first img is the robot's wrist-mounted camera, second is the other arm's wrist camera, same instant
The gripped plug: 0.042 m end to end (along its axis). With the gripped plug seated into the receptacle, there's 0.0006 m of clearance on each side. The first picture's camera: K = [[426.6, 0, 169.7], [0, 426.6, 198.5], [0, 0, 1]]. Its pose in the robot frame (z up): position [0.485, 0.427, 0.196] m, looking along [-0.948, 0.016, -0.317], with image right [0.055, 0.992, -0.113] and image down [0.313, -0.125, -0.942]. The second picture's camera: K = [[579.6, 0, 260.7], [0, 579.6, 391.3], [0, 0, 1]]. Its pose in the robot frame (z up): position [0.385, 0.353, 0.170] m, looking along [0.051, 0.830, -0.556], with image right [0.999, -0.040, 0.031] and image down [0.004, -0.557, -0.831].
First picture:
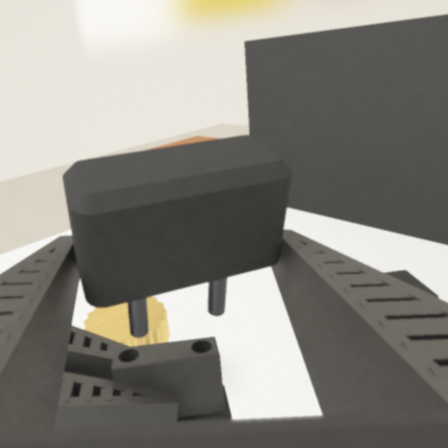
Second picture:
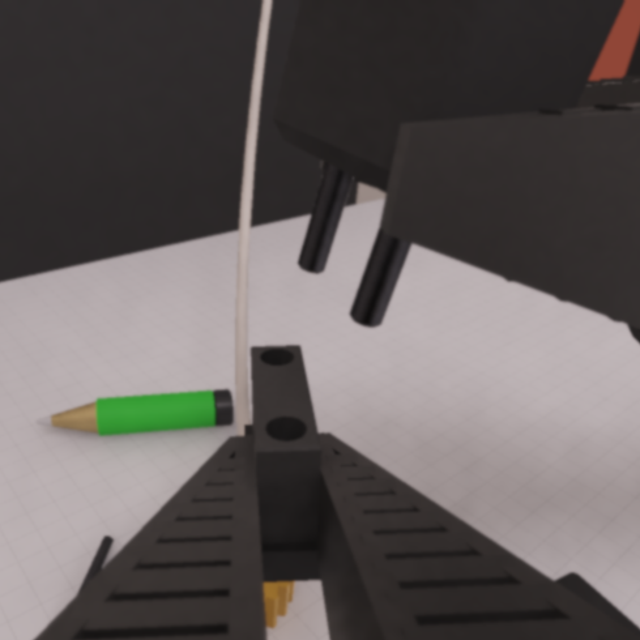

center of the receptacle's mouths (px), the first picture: (165, 351)
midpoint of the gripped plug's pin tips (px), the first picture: (178, 321)
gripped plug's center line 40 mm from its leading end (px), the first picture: (177, 168)
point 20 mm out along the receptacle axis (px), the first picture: (156, 281)
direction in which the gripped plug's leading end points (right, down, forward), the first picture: [0.02, 0.86, 0.52]
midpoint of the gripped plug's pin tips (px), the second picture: (334, 293)
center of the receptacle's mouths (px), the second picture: (281, 389)
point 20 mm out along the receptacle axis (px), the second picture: (282, 257)
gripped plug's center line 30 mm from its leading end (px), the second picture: (413, 54)
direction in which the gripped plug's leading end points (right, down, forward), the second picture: [-0.25, 0.85, 0.46]
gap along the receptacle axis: 13.0 mm
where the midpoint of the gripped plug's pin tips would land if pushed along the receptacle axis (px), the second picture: (329, 372)
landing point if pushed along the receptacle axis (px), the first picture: (184, 368)

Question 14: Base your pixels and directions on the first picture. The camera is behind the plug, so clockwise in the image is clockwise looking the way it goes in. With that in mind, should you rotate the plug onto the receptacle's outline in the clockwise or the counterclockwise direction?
Rotate it in the clockwise direction.

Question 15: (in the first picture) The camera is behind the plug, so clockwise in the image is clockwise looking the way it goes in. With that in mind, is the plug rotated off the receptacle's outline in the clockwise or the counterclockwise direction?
It's rotated off in the counterclockwise direction.

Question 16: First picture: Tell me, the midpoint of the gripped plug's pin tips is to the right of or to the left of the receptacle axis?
right

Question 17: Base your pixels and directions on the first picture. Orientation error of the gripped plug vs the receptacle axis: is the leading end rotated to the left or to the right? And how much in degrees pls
left, 4 deg

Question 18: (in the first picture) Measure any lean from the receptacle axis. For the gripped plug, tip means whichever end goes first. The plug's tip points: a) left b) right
a

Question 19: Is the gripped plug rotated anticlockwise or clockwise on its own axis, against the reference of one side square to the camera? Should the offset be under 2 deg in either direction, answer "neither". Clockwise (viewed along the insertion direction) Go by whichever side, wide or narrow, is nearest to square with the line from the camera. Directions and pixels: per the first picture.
anticlockwise

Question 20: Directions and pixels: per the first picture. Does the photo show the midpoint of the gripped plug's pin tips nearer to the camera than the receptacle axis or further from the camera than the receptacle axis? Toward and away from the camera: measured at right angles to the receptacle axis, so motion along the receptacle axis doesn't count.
nearer

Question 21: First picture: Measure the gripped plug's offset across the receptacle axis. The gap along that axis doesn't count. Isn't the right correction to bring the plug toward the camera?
No

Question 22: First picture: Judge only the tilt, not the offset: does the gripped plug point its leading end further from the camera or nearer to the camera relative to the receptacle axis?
further

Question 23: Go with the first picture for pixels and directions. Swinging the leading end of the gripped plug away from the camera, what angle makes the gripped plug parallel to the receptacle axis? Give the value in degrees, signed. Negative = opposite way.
-15

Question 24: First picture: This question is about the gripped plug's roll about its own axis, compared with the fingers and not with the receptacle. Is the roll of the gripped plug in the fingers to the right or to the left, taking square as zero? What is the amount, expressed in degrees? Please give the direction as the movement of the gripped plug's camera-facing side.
right, 16 deg
